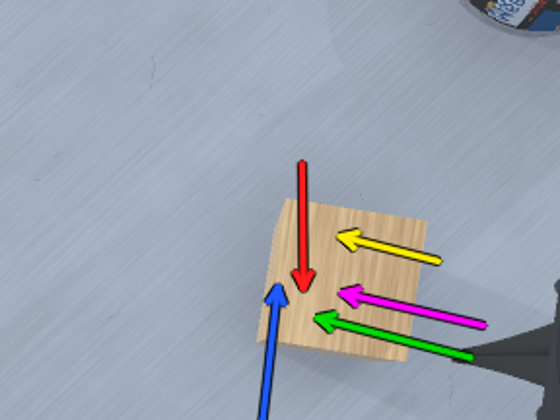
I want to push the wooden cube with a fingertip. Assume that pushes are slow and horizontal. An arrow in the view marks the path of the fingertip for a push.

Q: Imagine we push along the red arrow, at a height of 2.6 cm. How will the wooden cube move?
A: It slides, and turns counterclockwise by about 20° (seen from above).
